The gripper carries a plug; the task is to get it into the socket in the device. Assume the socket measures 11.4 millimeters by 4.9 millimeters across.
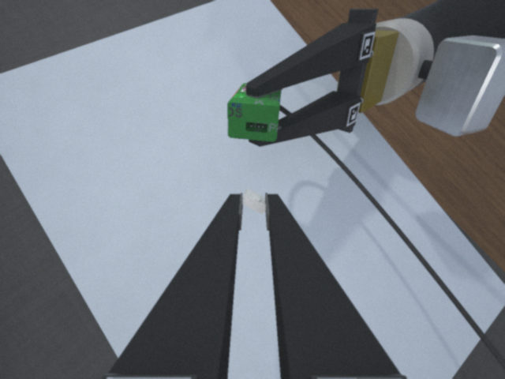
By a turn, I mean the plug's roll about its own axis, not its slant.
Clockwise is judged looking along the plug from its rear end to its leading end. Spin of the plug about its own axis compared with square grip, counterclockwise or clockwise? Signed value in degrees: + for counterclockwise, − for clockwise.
-27
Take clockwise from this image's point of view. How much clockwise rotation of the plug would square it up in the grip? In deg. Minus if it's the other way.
-27
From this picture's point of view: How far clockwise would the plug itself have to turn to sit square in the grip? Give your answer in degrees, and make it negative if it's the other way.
-27
